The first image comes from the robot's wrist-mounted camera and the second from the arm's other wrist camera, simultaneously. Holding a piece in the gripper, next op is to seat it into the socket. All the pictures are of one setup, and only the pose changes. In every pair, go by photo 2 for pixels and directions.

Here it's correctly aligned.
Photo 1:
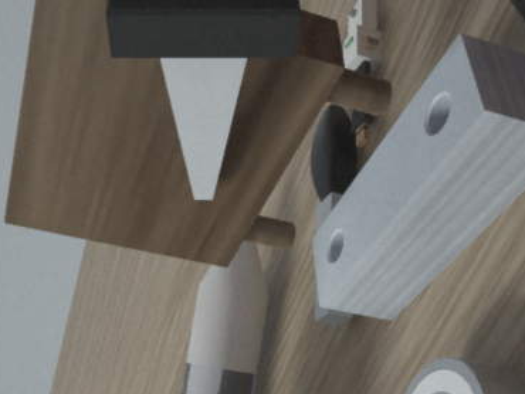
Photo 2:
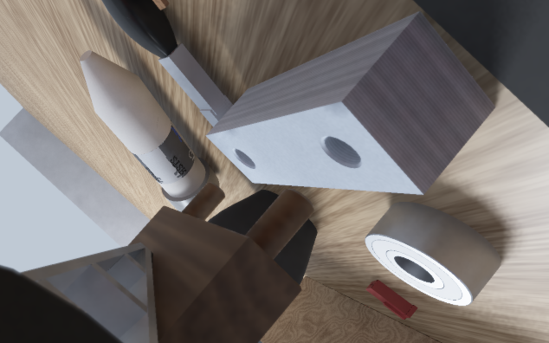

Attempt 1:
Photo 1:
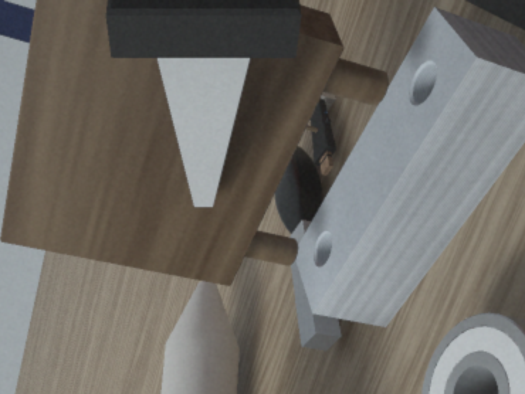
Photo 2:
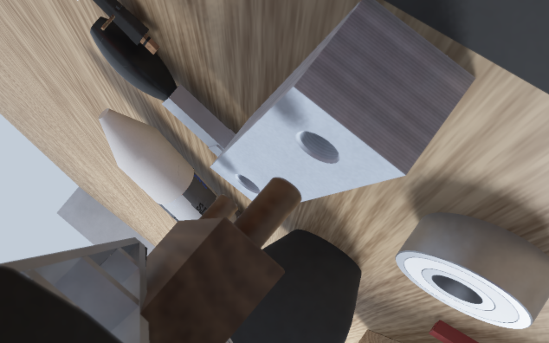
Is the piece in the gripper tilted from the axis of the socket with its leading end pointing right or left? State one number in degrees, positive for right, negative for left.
3

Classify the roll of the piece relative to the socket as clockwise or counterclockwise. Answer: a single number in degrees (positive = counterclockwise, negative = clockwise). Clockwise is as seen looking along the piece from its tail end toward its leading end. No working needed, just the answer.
-2

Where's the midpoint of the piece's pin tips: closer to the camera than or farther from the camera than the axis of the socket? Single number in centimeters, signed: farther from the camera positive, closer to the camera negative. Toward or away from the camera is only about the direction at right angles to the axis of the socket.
0.34

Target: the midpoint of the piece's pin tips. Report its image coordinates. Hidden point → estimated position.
[252, 195]

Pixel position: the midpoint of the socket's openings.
[274, 169]

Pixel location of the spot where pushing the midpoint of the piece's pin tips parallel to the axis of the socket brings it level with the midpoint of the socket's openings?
[270, 172]

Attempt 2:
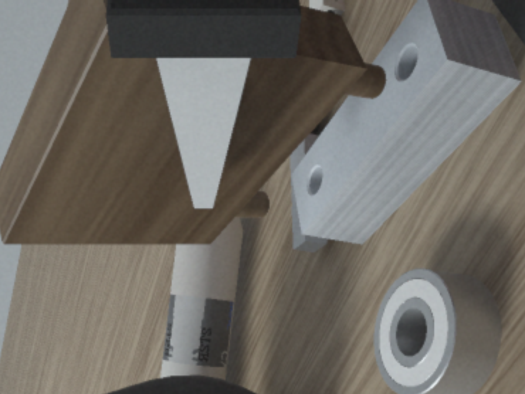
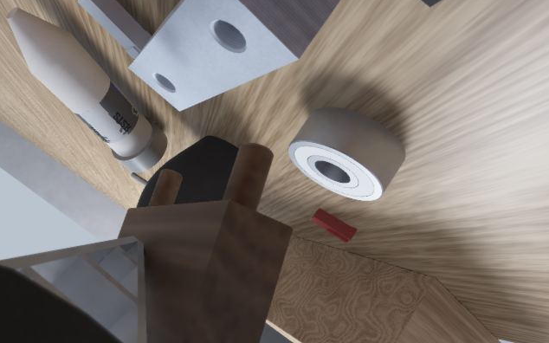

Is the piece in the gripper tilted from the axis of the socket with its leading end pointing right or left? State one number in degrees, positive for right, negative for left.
-16

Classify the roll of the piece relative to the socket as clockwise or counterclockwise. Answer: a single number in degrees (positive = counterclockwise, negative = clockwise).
0

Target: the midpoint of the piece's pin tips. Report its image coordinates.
[206, 163]

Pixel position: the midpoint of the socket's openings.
[189, 64]

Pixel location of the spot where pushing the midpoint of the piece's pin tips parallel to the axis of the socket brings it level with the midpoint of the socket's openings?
[247, 104]

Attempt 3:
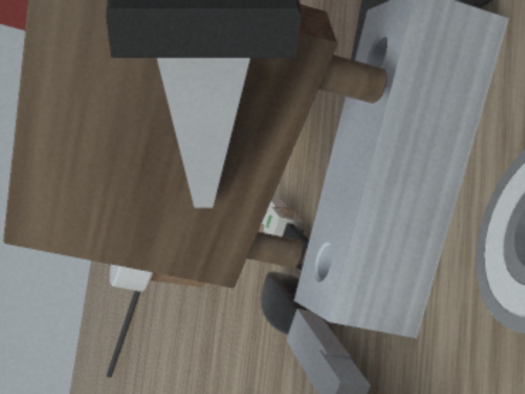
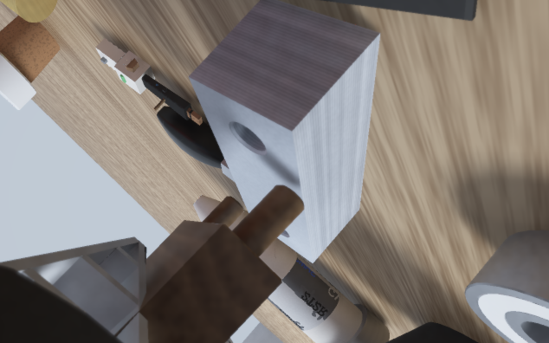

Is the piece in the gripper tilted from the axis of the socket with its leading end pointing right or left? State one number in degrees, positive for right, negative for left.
2

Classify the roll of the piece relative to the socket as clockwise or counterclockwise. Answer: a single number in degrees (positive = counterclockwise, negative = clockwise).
-34

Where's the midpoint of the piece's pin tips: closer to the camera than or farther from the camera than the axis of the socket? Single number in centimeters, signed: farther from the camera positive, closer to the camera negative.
0.46

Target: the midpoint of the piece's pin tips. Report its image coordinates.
[257, 199]

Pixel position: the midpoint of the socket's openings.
[264, 191]

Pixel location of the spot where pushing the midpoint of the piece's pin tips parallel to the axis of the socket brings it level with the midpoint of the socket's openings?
[261, 195]

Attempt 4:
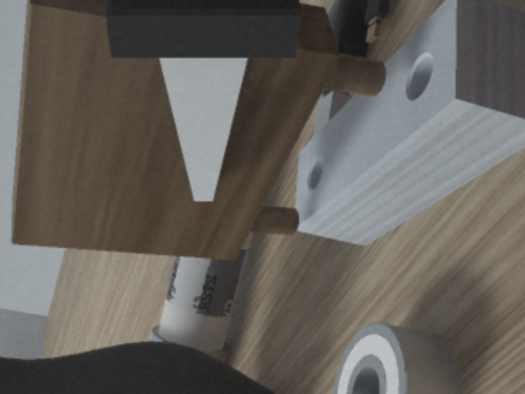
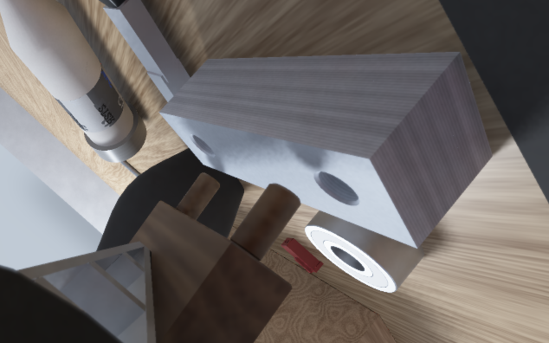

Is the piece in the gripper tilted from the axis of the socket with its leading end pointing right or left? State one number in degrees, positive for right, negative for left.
-6

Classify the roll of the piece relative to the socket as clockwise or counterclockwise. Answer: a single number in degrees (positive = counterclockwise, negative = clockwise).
19

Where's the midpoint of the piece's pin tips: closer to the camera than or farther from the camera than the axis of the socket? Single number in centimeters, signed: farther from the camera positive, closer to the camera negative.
0.76

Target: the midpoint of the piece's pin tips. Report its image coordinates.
[240, 183]

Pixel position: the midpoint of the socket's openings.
[254, 162]

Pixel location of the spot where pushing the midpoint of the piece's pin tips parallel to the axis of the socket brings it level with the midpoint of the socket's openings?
[250, 172]

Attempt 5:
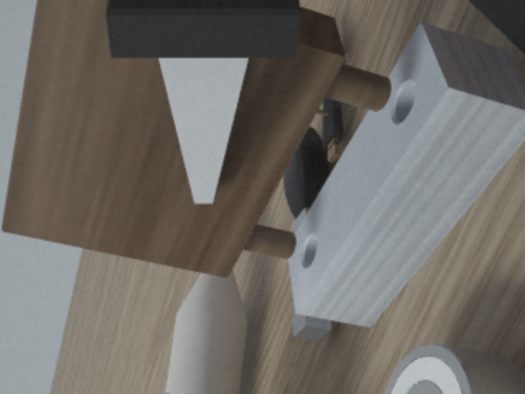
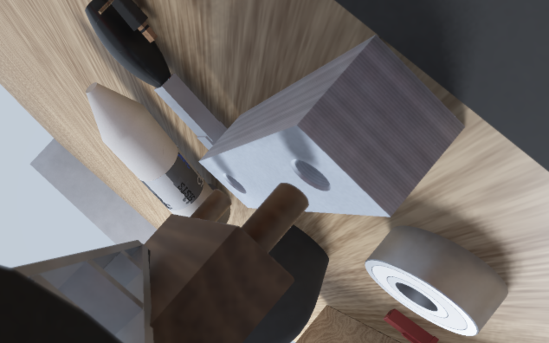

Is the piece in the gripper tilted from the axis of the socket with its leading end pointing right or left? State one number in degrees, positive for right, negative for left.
0

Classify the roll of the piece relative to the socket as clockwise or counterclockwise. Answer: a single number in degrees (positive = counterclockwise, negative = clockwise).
0

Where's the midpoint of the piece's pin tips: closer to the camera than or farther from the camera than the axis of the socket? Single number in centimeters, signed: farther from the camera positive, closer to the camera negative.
-0.02

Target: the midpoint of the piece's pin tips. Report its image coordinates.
[252, 194]

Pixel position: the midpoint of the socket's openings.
[263, 180]

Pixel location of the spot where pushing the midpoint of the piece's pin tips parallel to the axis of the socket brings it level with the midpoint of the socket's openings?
[264, 180]
